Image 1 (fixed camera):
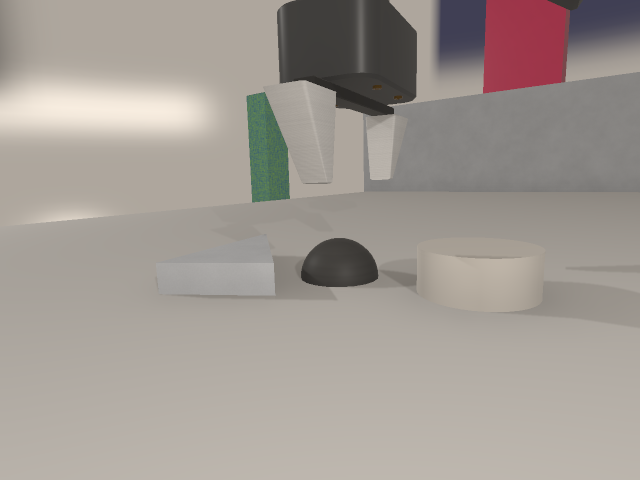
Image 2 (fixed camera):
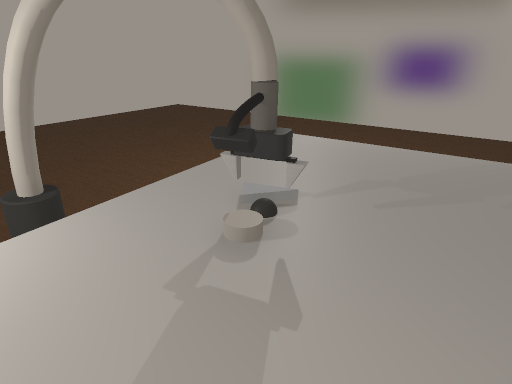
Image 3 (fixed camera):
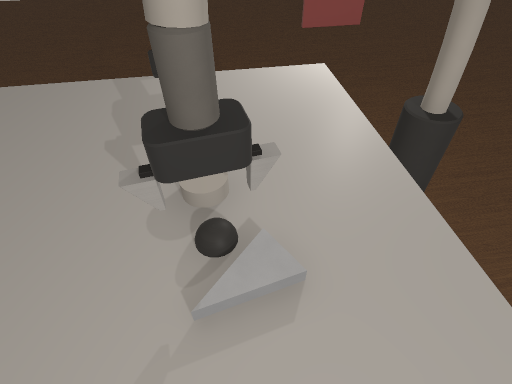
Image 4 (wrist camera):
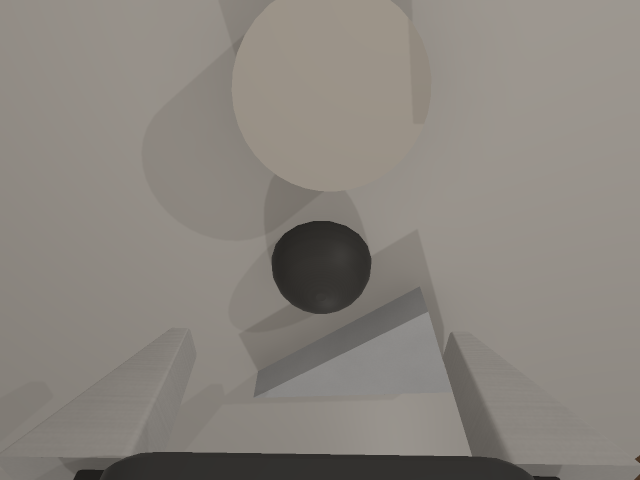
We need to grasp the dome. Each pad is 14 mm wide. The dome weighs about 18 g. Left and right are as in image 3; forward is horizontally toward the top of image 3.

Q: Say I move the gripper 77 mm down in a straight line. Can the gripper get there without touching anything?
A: No.
